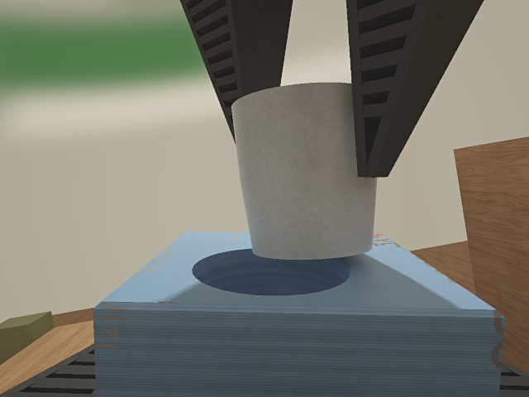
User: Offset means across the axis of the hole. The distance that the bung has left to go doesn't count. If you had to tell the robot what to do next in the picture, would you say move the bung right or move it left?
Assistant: I'd say move it left.

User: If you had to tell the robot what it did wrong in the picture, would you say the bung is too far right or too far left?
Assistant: I'd say it's too far right.

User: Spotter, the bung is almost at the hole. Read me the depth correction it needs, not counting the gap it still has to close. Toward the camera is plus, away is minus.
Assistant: +9.4 mm

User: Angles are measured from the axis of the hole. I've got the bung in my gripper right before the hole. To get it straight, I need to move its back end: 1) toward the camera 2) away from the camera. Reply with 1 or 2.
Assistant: 1

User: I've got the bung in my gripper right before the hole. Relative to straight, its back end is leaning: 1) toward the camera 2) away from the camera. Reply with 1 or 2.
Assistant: 2

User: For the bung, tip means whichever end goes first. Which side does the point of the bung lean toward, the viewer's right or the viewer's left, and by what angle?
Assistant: The viewer's right, 4°
